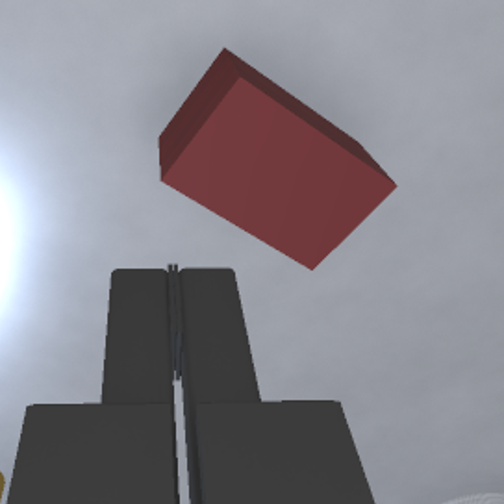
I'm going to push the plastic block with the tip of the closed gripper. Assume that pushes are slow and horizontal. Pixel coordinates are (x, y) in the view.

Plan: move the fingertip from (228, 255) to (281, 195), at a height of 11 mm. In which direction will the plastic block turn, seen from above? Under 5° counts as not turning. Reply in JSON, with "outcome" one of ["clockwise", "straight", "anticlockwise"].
{"outcome": "anticlockwise"}
